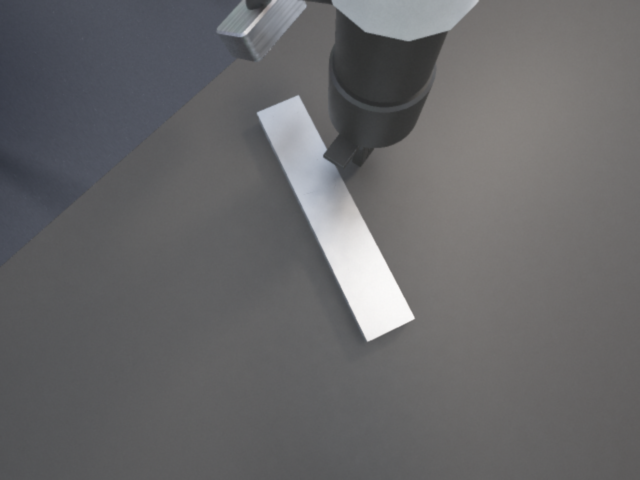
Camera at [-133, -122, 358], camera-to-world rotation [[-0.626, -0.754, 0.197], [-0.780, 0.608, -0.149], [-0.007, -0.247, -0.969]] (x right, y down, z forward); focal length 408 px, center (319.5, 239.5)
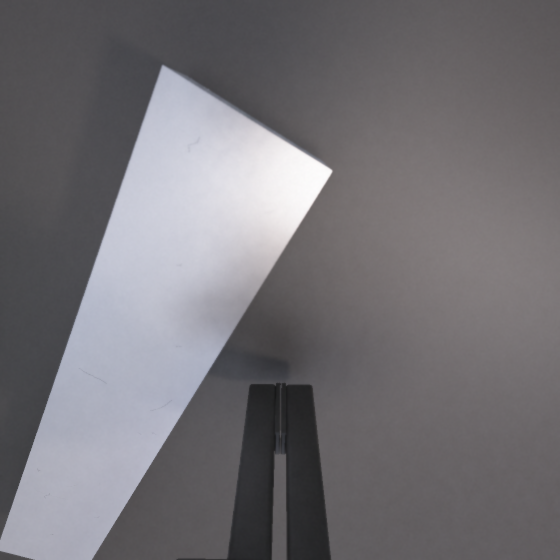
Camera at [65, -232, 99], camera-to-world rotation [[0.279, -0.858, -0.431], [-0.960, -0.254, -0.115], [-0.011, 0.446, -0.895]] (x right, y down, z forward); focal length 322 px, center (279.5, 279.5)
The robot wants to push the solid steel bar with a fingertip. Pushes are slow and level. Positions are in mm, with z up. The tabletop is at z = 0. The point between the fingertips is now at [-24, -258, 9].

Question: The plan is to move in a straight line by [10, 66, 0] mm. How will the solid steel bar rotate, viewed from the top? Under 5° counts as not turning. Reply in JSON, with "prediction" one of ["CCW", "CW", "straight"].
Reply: {"prediction": "CCW"}
